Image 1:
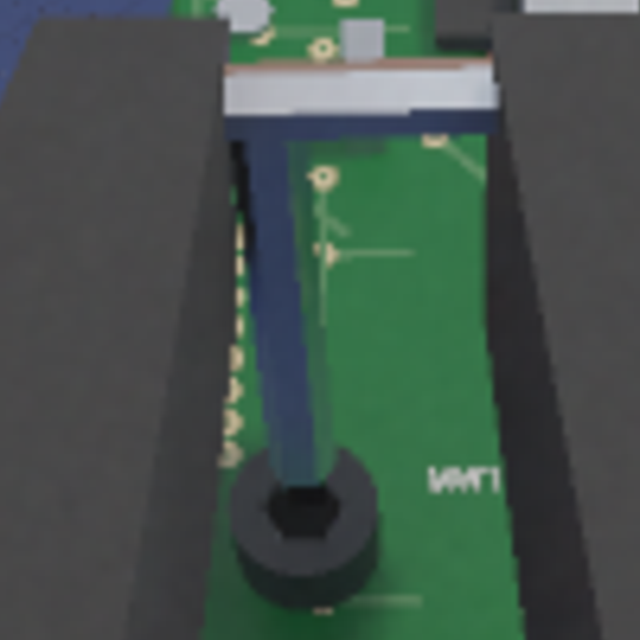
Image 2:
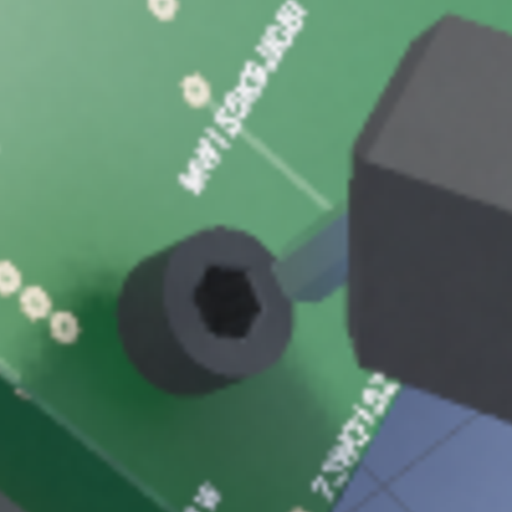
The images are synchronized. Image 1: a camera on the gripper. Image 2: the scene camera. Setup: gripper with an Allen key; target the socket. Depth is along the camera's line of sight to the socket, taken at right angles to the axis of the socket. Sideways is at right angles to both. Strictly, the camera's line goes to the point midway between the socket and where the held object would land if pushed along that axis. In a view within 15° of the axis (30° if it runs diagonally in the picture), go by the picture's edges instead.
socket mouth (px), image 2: [230, 301]
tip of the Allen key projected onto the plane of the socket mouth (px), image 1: [309, 513]
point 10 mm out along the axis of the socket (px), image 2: [313, 262]
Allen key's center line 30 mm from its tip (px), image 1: [271, 164]
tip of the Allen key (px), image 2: [300, 274]
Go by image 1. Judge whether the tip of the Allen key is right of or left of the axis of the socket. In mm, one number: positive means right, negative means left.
0.3
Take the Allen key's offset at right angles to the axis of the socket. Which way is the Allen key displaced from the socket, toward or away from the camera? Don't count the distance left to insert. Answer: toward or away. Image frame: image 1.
toward
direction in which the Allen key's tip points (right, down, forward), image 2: [-0.38, 0.20, 0.91]
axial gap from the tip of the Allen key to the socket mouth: 7.3 mm
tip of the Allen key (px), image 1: [302, 464]
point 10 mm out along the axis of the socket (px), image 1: [294, 437]
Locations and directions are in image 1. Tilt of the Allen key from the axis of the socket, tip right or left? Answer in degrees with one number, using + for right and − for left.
-0.9
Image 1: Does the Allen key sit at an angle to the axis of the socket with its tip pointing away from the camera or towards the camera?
towards
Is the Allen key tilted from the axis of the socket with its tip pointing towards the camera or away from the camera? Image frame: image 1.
towards
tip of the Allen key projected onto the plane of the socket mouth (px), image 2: [239, 302]
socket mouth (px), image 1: [303, 504]
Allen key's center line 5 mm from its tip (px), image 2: [335, 248]
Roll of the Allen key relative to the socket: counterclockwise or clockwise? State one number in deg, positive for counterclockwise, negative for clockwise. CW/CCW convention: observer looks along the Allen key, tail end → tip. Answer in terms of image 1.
0.0
